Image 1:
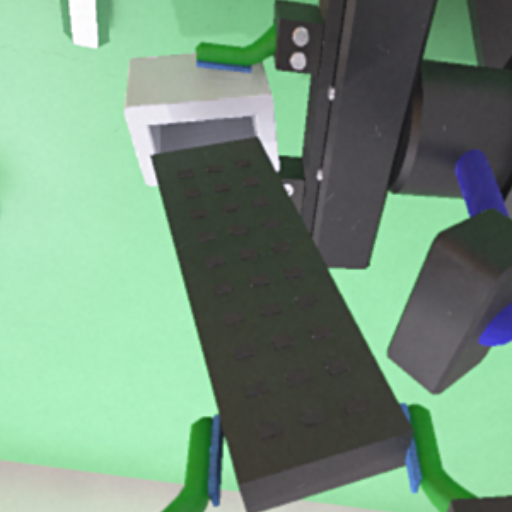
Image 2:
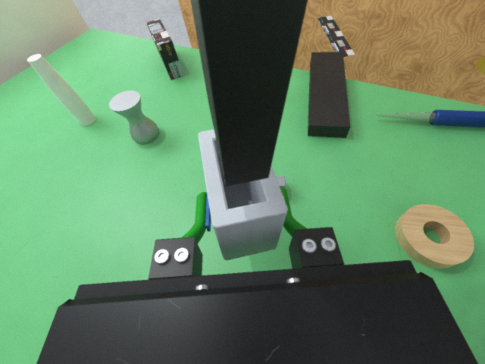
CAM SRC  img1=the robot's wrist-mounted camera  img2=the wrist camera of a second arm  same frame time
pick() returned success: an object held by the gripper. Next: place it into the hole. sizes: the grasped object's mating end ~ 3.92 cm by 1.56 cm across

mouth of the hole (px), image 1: (207, 142)
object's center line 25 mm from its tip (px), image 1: (223, 202)
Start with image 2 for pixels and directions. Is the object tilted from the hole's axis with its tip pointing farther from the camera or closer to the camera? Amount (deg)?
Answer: 8° farther
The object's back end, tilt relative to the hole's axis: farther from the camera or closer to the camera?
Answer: closer
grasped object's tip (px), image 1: (209, 165)
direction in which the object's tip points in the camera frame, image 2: [-0.02, 0.44, 0.90]
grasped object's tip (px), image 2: (236, 138)
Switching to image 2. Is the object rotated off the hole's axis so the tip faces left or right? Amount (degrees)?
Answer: 1° left
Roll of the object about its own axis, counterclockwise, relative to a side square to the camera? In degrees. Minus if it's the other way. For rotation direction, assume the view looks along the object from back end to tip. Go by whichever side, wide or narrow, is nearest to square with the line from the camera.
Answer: 10
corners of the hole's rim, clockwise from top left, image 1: (148, 126), (255, 116), (260, 158), (160, 168)
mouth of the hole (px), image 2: (237, 166)
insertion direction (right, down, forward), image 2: [0.01, 0.56, 0.83]
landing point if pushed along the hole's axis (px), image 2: (238, 166)
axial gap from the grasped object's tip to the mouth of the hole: 17.7 mm
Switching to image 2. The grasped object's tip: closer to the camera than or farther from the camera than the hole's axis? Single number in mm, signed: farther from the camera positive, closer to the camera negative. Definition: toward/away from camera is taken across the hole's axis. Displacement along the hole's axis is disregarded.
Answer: 0.0
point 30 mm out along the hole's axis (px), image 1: (211, 184)
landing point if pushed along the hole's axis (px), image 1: (206, 142)
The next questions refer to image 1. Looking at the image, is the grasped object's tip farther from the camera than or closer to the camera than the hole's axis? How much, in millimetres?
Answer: 0.2 mm closer
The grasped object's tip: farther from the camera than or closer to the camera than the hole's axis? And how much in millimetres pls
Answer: 0.2 mm closer
